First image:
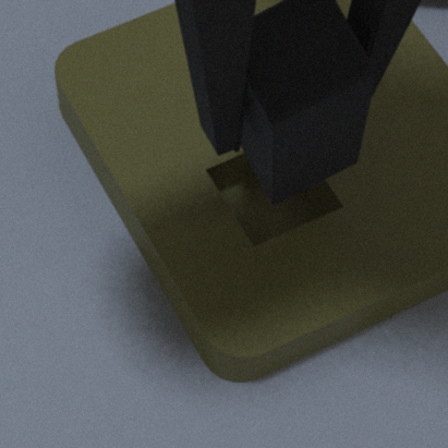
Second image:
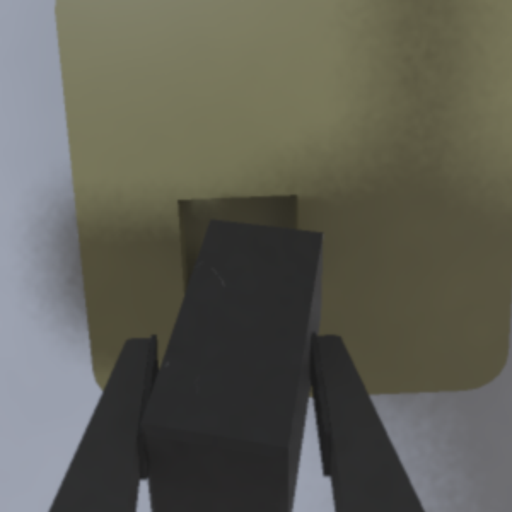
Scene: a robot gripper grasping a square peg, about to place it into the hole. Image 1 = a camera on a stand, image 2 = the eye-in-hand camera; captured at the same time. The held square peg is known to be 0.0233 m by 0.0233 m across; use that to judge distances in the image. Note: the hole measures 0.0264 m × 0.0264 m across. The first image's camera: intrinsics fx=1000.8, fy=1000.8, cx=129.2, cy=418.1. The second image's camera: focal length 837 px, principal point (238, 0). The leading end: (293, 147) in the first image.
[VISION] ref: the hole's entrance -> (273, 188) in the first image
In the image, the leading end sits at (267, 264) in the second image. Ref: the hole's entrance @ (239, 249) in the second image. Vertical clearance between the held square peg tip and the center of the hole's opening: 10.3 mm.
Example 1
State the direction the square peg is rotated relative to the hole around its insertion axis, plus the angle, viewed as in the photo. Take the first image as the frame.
clockwise, 1.8°
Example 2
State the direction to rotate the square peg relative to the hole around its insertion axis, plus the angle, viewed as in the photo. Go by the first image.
counterclockwise, 1.8°
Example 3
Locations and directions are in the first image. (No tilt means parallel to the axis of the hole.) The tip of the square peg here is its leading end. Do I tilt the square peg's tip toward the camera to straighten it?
Yes.
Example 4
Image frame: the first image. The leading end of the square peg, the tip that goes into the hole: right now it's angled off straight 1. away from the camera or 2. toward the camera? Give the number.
1
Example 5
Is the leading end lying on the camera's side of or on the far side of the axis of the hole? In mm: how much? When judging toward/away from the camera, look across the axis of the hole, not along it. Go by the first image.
Far side, 5.7 mm
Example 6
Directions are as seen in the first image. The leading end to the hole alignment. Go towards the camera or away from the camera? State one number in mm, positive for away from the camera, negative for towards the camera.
-5.7
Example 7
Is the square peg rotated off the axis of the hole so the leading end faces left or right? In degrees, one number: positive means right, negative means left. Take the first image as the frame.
3.6
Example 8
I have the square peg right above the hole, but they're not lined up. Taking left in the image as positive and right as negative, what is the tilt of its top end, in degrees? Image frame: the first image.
3.6°
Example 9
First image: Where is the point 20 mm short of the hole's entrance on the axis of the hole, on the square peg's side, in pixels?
(283, 139)
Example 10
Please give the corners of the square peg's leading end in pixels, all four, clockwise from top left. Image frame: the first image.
(237, 131), (312, 93), (350, 163), (274, 201)
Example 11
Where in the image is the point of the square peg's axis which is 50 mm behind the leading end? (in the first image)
(298, 50)
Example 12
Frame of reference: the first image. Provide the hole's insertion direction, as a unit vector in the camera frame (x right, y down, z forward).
[0.02, 0.38, 0.93]
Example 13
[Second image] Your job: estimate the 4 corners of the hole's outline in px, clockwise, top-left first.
(177, 199), (297, 194), (299, 298), (184, 303)
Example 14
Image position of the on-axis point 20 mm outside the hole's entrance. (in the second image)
(241, 305)
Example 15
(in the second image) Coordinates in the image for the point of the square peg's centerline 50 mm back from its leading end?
(214, 488)
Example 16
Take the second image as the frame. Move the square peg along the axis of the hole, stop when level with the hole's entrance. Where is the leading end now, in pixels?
(265, 238)
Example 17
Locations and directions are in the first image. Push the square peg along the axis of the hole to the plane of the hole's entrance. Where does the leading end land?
(288, 171)
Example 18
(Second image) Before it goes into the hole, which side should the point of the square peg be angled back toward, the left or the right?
It should be angled back toward the left.
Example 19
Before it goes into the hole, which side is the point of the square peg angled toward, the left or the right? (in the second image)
It's angled toward the right.
